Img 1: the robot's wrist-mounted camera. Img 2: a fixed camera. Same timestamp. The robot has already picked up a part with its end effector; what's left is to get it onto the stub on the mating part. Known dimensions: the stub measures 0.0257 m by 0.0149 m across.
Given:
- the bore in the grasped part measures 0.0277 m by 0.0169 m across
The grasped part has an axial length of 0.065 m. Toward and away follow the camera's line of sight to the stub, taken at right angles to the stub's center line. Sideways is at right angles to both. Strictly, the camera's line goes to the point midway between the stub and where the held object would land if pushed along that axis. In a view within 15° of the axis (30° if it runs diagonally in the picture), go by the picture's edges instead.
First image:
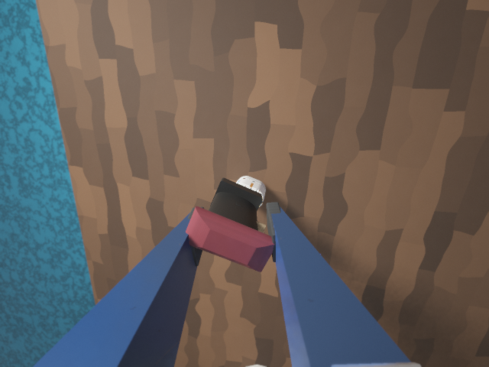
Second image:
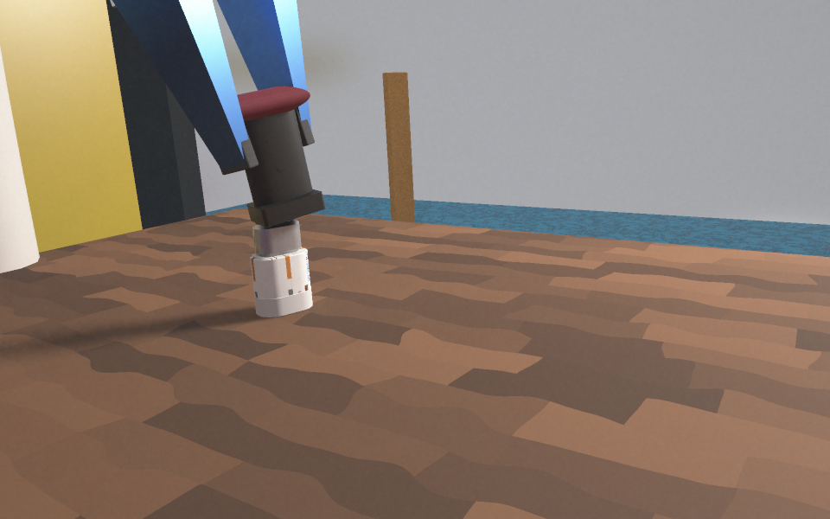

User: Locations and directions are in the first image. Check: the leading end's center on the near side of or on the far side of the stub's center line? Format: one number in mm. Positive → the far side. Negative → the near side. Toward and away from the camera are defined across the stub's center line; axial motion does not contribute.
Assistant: -1.9

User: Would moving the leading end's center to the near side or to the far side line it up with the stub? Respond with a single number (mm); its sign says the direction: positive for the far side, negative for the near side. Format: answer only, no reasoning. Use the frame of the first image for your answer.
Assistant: 1.9

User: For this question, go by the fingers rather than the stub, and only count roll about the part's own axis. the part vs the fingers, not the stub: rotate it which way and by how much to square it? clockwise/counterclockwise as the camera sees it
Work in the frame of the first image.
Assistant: counterclockwise, 29°

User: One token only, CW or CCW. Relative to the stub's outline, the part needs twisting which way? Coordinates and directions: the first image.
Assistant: CCW

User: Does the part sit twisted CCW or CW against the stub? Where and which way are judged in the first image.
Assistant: It sits twisted 4° CW.

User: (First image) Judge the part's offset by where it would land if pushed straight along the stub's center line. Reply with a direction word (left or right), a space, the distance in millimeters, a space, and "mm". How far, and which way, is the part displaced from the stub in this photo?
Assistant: left 6.7 mm

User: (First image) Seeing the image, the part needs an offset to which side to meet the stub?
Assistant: The right

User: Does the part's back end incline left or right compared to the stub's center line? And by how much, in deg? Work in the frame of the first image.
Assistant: right, 8°

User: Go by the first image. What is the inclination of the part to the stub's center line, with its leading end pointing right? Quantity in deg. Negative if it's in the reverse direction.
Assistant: -8
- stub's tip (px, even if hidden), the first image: [243, 203]
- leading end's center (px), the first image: [236, 198]
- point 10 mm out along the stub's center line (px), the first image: [241, 207]
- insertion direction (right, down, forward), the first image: [0.16, -0.24, 0.96]
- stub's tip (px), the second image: [275, 221]
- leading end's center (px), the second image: [288, 214]
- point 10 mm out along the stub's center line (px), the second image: [273, 202]
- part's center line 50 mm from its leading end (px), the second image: [265, 121]
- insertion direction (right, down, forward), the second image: [0.05, 0.97, 0.25]
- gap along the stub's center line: 2.9 mm
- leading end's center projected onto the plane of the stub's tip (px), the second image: [288, 220]
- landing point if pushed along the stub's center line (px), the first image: [237, 197]

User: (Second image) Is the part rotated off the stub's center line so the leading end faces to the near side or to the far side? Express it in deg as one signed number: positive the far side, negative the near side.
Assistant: 4

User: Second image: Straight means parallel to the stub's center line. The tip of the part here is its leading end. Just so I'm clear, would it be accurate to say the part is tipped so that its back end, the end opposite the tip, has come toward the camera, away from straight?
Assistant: Yes
